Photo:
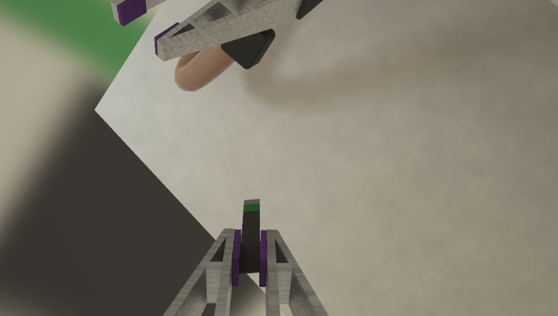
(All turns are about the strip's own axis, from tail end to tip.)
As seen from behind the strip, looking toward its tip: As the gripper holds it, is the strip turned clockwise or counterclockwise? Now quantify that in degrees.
counterclockwise, 9 degrees
